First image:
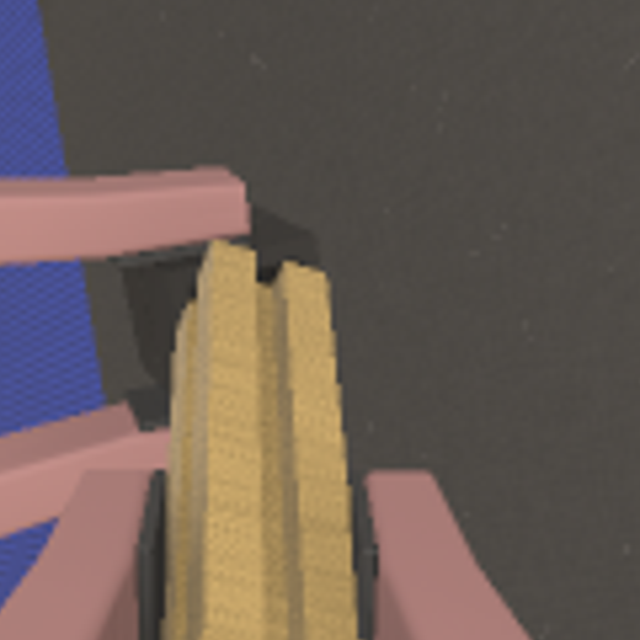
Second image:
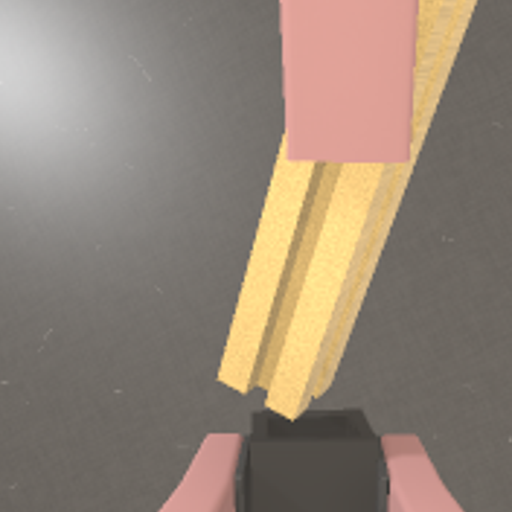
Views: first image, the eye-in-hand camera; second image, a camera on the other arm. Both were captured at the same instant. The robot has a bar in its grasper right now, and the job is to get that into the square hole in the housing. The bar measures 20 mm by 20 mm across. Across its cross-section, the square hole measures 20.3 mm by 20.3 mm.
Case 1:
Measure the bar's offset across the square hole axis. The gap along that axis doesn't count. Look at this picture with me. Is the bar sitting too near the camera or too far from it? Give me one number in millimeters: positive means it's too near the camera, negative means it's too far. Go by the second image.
+4 mm
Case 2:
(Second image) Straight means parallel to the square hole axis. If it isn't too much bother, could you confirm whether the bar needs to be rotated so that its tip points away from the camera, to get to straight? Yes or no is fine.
No
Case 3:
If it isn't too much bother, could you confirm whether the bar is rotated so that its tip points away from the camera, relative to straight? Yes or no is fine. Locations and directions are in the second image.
Yes
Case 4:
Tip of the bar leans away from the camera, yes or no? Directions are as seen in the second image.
Yes
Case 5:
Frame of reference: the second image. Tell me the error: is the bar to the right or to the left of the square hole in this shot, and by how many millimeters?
To the left, 8 millimeters
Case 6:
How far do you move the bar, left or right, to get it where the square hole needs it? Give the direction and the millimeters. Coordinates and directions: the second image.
8 mm right
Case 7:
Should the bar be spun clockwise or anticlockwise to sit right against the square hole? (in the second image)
anticlockwise
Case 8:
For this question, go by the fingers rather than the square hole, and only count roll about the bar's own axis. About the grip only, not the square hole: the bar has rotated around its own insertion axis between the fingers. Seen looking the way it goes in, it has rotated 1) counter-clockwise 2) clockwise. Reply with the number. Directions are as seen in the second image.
2
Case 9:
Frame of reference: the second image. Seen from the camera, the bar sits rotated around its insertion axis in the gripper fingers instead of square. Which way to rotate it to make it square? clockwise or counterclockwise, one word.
counterclockwise
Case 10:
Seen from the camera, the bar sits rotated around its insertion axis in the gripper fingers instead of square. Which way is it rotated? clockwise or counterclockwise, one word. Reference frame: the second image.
clockwise
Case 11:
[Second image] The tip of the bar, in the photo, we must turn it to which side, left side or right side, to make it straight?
right
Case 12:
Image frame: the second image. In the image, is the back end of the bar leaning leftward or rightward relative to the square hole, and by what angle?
Rightward, 17°
